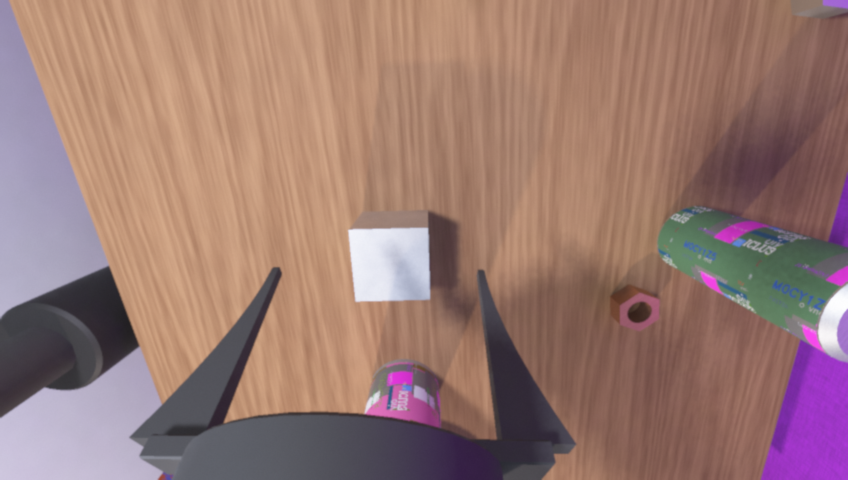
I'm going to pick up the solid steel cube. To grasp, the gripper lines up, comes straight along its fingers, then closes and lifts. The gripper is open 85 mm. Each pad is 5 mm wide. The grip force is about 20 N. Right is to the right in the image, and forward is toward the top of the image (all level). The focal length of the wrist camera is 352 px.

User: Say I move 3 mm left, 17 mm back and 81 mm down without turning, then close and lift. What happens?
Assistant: The fingers miss it, and close on air.

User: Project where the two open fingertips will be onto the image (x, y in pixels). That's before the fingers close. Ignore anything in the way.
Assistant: (328, 246) and (455, 248)

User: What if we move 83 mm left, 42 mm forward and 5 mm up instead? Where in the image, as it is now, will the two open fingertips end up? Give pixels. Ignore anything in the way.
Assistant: (47, 172) and (268, 174)

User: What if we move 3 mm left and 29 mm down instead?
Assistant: (296, 248) and (462, 250)
